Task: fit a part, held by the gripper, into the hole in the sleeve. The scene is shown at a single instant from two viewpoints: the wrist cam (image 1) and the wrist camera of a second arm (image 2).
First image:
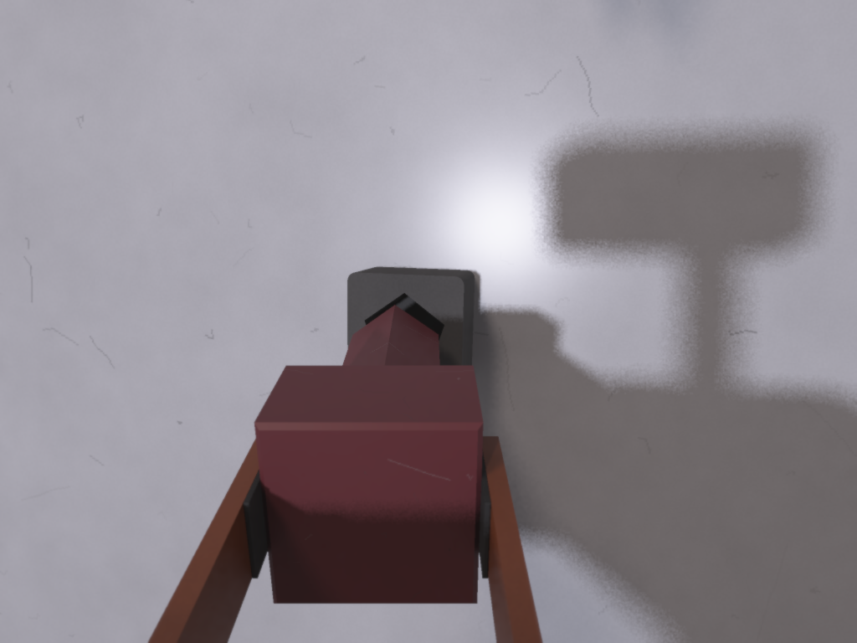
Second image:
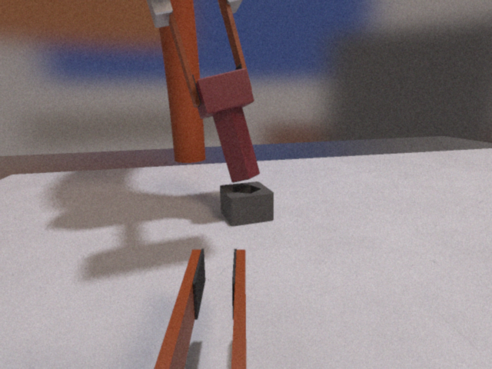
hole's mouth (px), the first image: [403, 335]
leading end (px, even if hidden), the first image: [396, 346]
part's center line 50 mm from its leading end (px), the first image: [385, 421]
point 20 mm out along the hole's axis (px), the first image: [387, 347]
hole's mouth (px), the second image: [245, 189]
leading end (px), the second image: [244, 178]
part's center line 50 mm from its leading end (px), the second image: [229, 124]
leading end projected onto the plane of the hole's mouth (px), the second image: [245, 188]
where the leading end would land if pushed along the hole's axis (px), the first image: [403, 340]

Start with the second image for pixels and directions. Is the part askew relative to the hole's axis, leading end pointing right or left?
right

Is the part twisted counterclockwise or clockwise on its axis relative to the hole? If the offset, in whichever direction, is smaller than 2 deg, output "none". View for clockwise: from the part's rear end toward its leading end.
none

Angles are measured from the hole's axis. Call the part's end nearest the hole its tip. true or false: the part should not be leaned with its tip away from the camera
false

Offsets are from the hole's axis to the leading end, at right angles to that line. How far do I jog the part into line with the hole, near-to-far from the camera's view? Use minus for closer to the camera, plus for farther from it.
-1.6 mm

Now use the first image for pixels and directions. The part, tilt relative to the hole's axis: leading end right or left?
left

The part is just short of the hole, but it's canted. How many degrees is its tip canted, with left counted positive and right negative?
+12°
